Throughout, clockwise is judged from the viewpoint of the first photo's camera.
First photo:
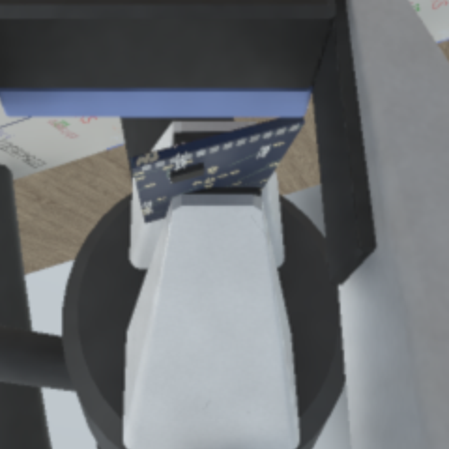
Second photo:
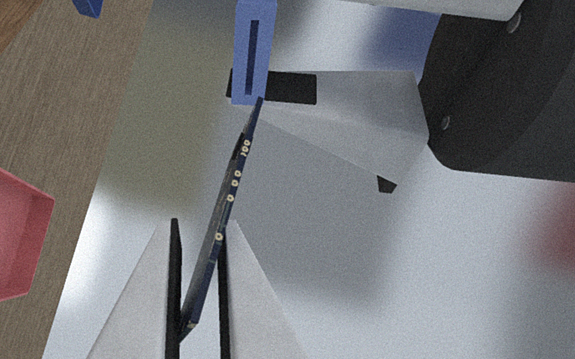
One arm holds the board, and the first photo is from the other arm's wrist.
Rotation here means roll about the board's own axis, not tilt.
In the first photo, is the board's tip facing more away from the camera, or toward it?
Toward
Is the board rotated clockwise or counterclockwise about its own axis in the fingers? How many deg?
Counterclockwise, 15 degrees
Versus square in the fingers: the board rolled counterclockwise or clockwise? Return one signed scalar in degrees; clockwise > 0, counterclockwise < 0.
-15
